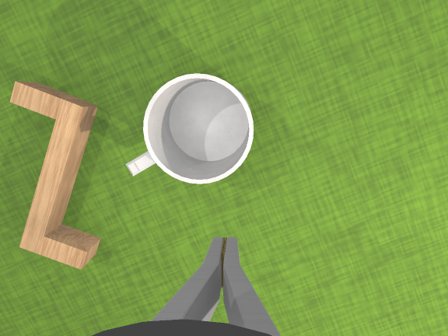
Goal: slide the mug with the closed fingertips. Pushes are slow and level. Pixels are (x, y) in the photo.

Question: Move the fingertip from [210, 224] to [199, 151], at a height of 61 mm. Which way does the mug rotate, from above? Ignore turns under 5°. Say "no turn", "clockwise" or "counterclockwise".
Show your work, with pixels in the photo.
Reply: In the photo, it goes mostly up.
The center of mass is at [200, 127]. Projected to the push's height, it's at [195, 131].
The push's line passes through the center of mass.
Pushing up, through the center of mass, slides it with almost no turn.
Answer: no turn
